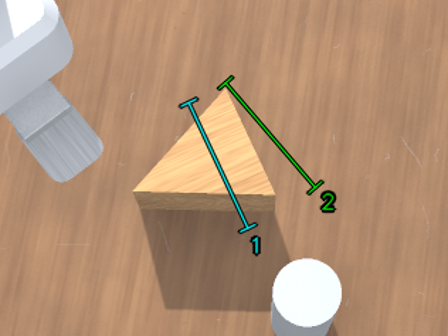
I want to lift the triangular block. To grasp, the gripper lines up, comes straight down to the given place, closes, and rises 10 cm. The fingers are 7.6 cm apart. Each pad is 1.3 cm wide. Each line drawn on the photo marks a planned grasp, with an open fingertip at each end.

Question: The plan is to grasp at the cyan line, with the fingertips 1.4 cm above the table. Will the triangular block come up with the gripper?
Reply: Yes
